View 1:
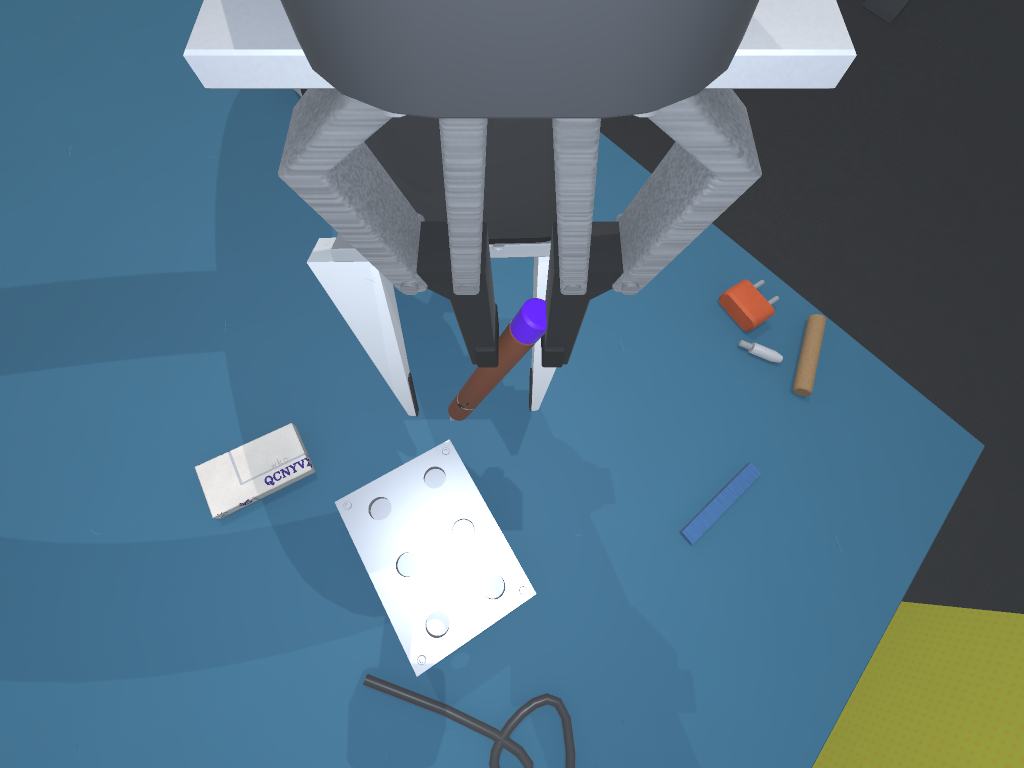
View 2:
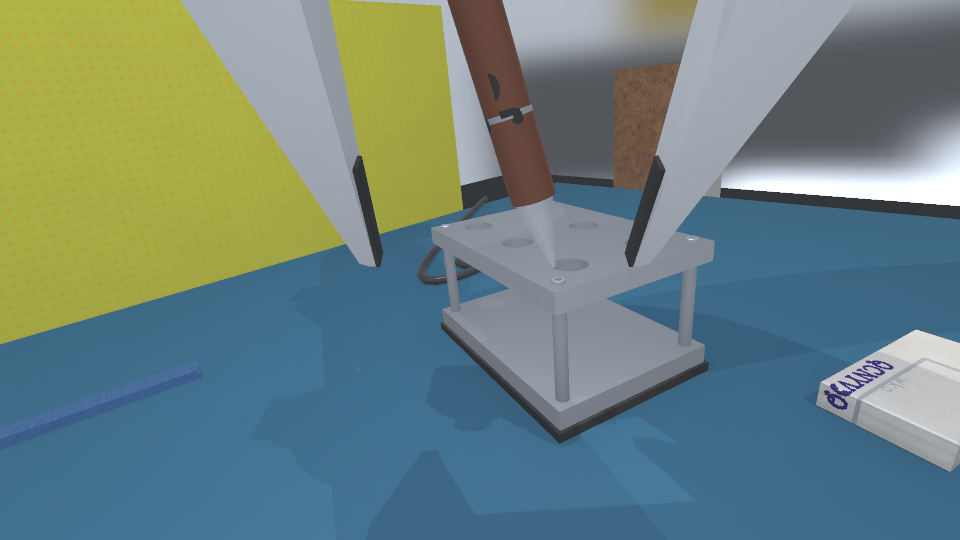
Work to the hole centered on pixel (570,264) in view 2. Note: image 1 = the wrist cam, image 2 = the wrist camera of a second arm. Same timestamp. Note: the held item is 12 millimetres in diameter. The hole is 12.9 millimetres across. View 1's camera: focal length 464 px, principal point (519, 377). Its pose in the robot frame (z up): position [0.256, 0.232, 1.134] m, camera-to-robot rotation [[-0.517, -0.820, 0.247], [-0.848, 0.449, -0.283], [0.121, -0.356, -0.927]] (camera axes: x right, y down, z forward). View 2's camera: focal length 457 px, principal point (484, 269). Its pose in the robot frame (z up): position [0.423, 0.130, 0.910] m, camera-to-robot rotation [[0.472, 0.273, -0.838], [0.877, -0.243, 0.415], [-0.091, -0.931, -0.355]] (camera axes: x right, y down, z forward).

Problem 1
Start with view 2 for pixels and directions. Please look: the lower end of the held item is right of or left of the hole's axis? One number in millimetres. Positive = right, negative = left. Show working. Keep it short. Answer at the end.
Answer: Lower end at (553, 266), hole at (570, 264)
Gap along the axis ≈ 12.1 mm
Pushed straight in, it lands at (555, 305)
Its miss has a component of 15.8 px left
Scale that way ≈ 3.17 px/mm
Offset = 15.8 / 3.17 = 5.0 mm
Answer: -5.0

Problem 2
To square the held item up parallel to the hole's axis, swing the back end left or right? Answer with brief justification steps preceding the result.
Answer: Lower end at (553, 266)
50 mm back along its center line: (499, 82)
If it were straight, that would be at (546, 71)
The difference has a component of 47.2 px left
At about 4.17 px/mm, that's 47.2 / 4.17 = 11.3 mm
Its back end leans asin(11.3 / 50) = 13° that way, so its lower end points right
Answer: right

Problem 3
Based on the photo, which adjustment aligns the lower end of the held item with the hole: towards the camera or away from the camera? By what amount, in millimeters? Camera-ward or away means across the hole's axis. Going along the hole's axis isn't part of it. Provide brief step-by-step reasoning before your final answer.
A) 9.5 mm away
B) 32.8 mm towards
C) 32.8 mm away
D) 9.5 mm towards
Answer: Lower end at (553, 266), hole at (570, 264)
Gap along the axis ≈ 12.1 mm
Pushed straight in, it lands at (555, 305)
Its miss has a component of 40.3 px towards the camera
Scale that way ≈ 1.23 px/mm
Offset = 40.3 / 1.23 = 32.8 mm
Answer: C
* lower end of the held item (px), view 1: (451, 419)
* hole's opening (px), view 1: (434, 477)
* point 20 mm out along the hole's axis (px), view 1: (433, 471)
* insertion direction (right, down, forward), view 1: [-0.12, 0.36, 0.93]
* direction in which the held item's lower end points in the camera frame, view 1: [-0.34, 0.34, 0.88]
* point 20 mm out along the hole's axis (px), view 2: (568, 209)
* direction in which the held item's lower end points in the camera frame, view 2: [0.31, 0.89, 0.33]
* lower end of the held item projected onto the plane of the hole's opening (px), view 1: (451, 425)

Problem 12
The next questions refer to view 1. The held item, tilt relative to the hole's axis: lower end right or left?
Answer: left

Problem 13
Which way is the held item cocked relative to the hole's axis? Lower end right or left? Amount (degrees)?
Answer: left, 13°
